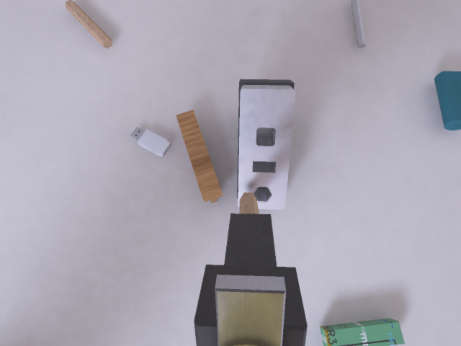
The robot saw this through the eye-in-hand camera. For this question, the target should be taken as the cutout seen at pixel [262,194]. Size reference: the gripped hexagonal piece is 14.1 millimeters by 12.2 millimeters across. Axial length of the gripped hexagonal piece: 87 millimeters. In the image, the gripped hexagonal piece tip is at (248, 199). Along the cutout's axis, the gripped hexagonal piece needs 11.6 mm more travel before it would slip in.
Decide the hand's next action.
Swing the gripped hexagonal piece's back end 3° to the left and 8° further from the camera, pivoting on its leading end. Move the gripped hexagonal piece 12.0 mm to the right and 2.0 mm further from the camera. Then push it straight in.
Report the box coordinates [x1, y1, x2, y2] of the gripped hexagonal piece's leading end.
[240, 192, 255, 205]
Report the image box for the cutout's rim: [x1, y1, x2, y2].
[253, 187, 271, 201]
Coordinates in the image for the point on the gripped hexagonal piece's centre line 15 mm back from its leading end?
(248, 206)
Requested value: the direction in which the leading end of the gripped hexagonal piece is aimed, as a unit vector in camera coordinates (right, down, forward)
[0.03, -0.26, 0.97]
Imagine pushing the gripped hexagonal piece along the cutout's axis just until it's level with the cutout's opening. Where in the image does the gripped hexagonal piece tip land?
(248, 192)
